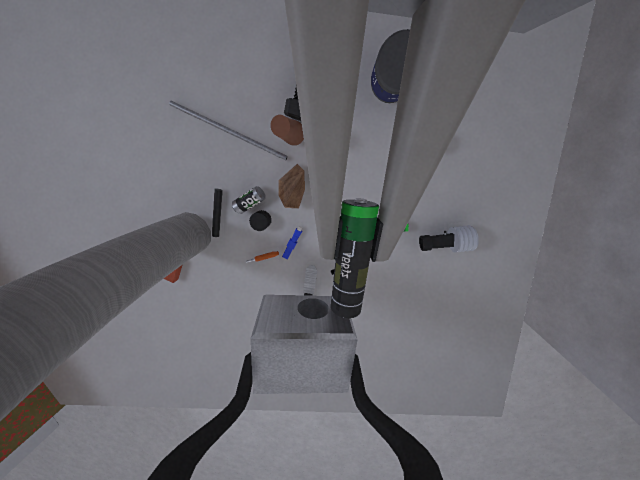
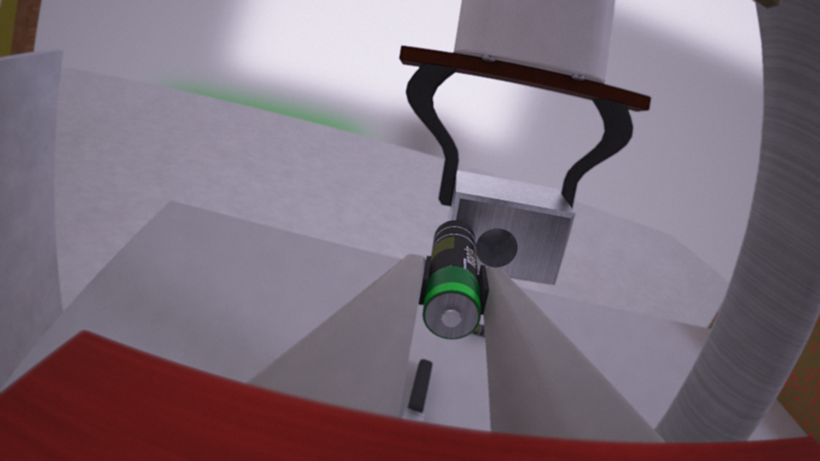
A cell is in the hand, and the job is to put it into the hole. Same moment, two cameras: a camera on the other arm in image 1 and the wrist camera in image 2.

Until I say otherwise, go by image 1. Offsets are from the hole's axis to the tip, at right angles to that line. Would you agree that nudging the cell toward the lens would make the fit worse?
No

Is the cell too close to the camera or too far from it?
Too far

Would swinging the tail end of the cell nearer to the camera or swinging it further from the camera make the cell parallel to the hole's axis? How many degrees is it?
0°

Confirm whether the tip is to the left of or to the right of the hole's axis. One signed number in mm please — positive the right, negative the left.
15.0

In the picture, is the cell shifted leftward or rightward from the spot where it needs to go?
It's shifted rightward.
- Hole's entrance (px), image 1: [313, 307]
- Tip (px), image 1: [345, 308]
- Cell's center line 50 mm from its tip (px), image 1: [360, 202]
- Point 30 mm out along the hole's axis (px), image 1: [317, 249]
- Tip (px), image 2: [454, 239]
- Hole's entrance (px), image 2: [496, 248]
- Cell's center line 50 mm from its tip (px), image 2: [451, 316]
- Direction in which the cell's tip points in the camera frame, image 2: [0.10, -0.36, 0.93]
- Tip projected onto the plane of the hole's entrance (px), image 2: [454, 238]
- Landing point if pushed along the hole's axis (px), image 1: [345, 309]
